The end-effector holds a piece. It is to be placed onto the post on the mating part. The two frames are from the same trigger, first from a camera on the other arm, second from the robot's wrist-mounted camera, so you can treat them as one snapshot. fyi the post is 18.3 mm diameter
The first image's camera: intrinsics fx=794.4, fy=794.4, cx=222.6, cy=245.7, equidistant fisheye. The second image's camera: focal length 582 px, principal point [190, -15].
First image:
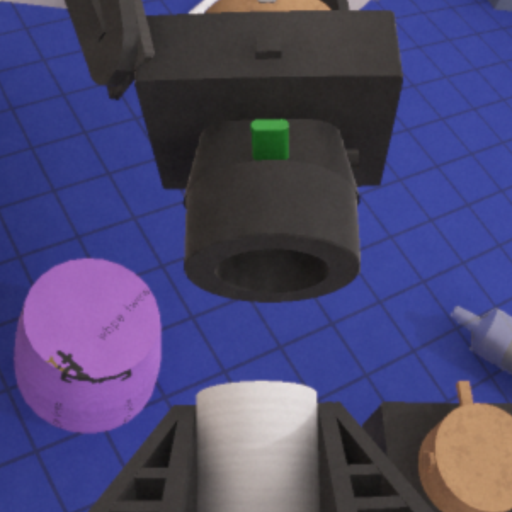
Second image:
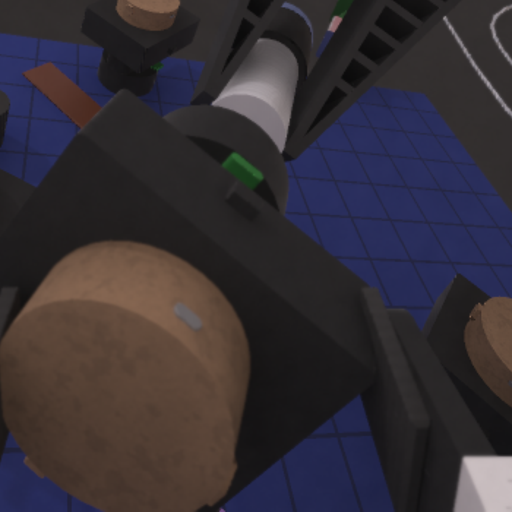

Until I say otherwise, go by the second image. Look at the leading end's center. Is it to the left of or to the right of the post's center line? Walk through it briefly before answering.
Leading end at [211, 176], post at [243, 133]
Gap along the axis ≈ 20.6 mm
Pushed straight on, it lands at [231, 127]
Its miss has a component of 14.0 px to the left
Scale that way ≈ 4.61 px/mm
Offset = 14.0 / 4.61 = 3.0 mm
=> Left
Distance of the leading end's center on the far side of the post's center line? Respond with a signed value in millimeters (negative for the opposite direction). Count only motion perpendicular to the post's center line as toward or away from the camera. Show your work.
The second image: leading end at [211, 176], post at [243, 133]
The first image: leading end at [272, 272], post at [256, 396]
Let g be the gap along the axis, d the offset away from the second image's camera, and s the offset to the right in the second image
s ≈ -3.0 mm
In the second image it looks 9.5 mm out along the axis: 0.47 g + 0.88 d + 0.02 s = 9.5
In the first image it looks 19.9 mm out along the axis: 0.97 g - 0.22 d + 0.07 s = 19.9
Solving: g = 20.7 mm, d = -0.2 mm
=> -0.2
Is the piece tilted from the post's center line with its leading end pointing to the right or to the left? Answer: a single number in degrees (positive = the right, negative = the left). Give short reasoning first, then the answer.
Leading end at [211, 176]
30 mm back along its center line: [162, 288]
If it were straight, that would be at [165, 290]
The difference has a component of 3.9 px to the left
At about 7.35 px/mm, that's 3.9 / 7.35 = 0.5 mm
Its back end leans asin(0.5 / 30) = 1° that way, so its leading end points to the right
=> 1
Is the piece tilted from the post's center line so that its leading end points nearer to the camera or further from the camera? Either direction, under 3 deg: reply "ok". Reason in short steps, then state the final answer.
Leading end at [211, 176]
30 mm back along its center line: [162, 288]
If it were straight, that would be at [165, 290]
The difference has a component of 0.5 px nearer to the camera
At about 5.9 px/mm, that's 0.5 / 5.9 = 0.1 mm
Its back end leans asin(0.1 / 30) = 0° that way
=> ok
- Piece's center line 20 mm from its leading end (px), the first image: [270, 165]
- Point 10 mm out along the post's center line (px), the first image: [255, 334]
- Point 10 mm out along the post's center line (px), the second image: [236, 155]
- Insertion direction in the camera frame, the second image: [0.25, -0.22, 0.95]
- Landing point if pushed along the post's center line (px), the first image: [275, 396]
